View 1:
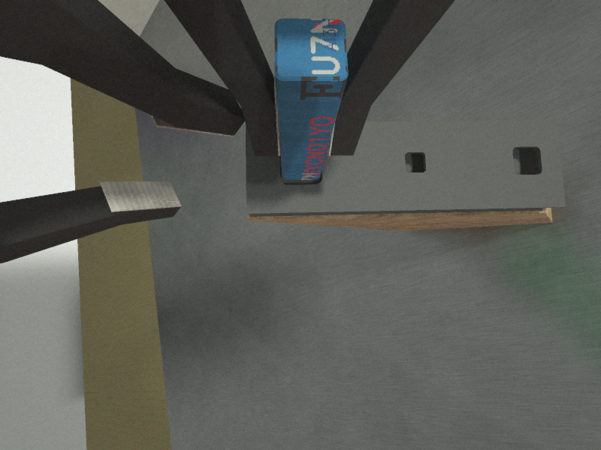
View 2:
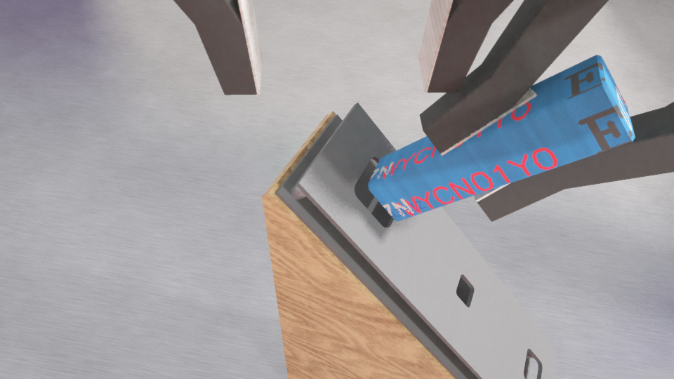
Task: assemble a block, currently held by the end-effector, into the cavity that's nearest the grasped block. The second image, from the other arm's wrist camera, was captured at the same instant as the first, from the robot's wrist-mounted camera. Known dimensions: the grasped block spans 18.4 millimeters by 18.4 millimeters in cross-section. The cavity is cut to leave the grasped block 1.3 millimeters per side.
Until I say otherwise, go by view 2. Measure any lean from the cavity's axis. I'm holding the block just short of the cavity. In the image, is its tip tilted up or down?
Down

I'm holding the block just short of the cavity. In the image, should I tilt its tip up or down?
Up

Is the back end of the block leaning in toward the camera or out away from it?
away

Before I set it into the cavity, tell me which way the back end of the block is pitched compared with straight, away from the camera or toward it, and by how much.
Away from the camera by 6°
